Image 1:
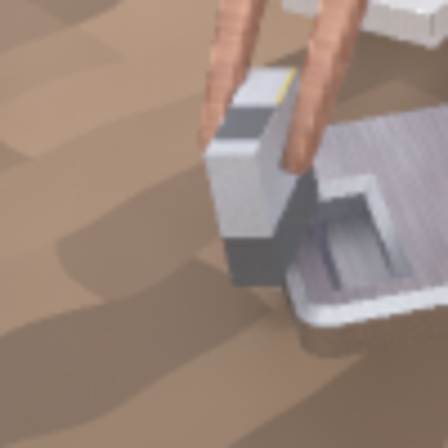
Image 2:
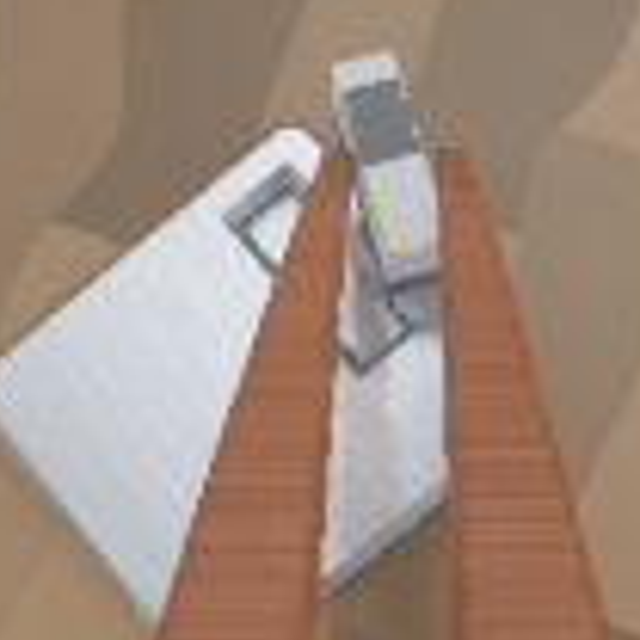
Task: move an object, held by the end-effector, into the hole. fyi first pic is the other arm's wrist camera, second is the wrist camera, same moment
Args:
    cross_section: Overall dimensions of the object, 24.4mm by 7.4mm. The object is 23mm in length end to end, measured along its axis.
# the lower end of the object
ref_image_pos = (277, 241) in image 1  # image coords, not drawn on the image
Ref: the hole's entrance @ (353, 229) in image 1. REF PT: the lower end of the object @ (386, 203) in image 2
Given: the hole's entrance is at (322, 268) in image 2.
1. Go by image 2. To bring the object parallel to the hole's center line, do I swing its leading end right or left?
Right

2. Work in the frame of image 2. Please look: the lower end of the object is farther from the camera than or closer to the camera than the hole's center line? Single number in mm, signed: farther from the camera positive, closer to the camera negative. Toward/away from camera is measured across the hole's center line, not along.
5.9

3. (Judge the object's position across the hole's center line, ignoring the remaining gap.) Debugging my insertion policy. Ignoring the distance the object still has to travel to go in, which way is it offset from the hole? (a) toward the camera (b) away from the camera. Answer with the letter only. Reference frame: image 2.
b

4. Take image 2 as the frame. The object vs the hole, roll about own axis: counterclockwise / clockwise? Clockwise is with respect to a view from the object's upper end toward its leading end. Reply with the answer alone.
Clockwise

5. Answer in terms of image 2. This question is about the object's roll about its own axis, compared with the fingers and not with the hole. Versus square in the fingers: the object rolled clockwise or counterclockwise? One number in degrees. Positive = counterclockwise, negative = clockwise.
17
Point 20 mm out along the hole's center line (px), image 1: (343, 115)
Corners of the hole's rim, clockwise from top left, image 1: (311, 191), (362, 181), (399, 270), (344, 281)
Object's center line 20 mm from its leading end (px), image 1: (255, 125)
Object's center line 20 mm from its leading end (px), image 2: (389, 157)
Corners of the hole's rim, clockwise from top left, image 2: (238, 217), (285, 179), (409, 319), (360, 359)
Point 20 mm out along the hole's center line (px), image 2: (307, 227)
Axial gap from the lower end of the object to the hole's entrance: 1.0 mm
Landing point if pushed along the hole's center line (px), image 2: (386, 206)
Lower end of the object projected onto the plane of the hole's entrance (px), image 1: (278, 247)

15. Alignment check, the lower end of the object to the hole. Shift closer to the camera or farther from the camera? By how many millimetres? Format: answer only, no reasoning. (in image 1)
Farther, 2.5 mm

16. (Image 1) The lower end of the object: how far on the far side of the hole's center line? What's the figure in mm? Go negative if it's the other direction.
-2.5
